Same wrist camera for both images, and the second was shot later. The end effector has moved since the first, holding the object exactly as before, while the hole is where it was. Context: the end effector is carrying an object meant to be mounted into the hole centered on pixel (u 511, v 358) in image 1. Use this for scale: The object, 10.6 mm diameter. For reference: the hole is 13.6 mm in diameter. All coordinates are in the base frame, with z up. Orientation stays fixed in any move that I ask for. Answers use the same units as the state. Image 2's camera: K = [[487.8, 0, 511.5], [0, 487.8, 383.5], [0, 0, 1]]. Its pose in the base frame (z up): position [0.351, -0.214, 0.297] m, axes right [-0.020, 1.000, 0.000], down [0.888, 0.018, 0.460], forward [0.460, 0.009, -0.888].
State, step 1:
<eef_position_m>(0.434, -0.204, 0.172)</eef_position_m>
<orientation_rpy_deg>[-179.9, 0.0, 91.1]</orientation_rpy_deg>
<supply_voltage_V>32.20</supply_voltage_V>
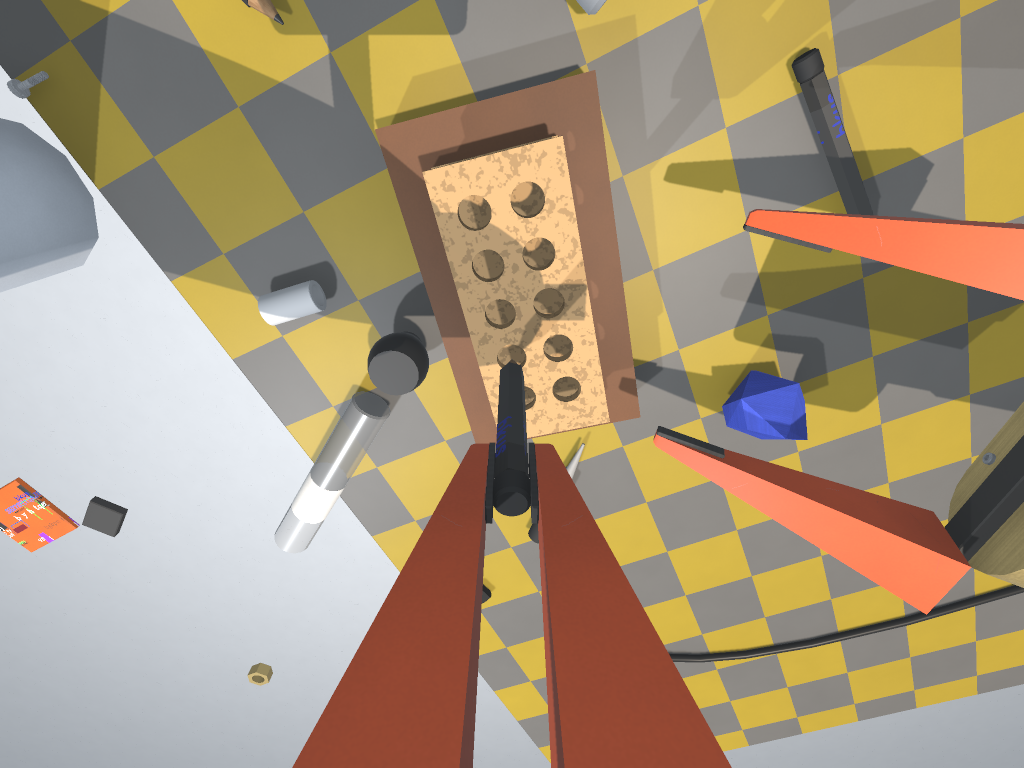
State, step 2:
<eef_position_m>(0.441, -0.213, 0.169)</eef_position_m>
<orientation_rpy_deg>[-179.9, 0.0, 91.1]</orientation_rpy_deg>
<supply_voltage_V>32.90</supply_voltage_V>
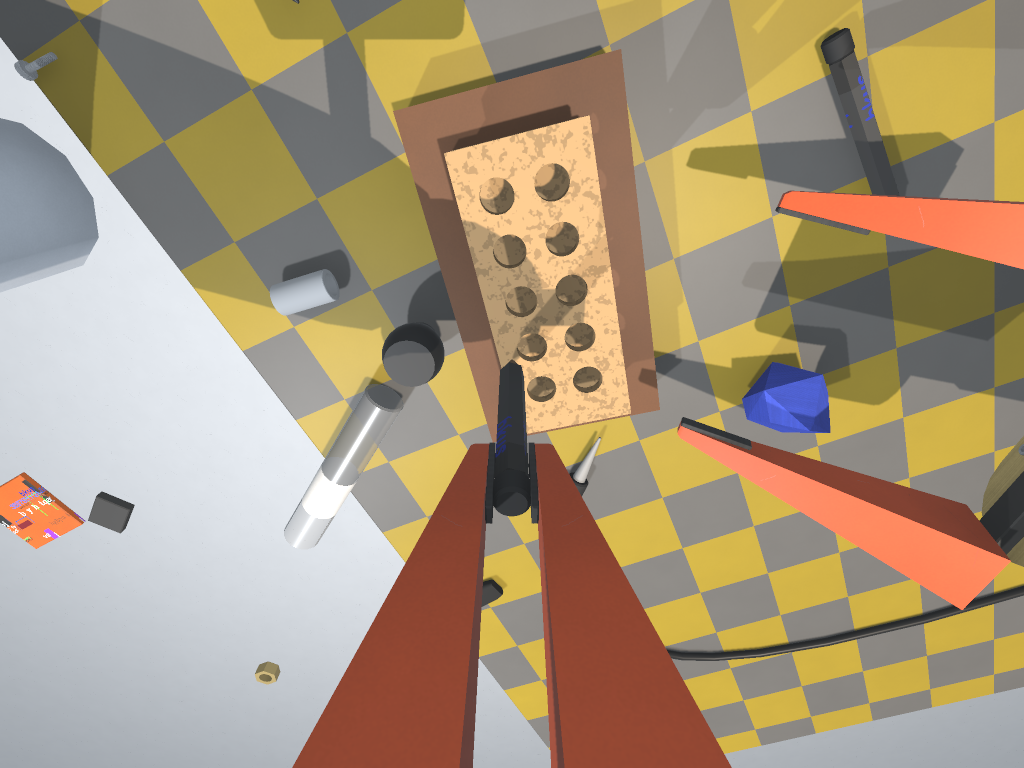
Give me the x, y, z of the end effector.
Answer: (0.441, -0.213, 0.169)
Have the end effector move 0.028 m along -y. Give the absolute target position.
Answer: (0.441, -0.241, 0.169)
